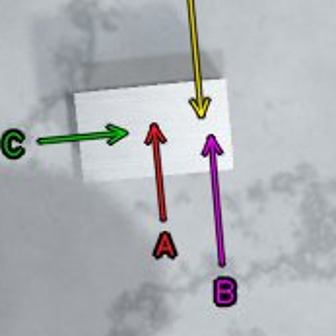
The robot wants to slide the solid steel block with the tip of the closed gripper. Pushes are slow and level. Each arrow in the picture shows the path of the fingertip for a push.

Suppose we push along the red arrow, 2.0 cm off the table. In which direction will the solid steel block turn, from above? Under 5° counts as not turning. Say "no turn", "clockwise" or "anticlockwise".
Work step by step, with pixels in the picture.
The push goes from [163, 219] to [154, 126].
In the picture, it goes mostly up.
The center of mass is at [155, 128].
The push's line passes through the center of mass.
Pushing up, through the center of mass, slides it with almost no turn.
Answer: no turn
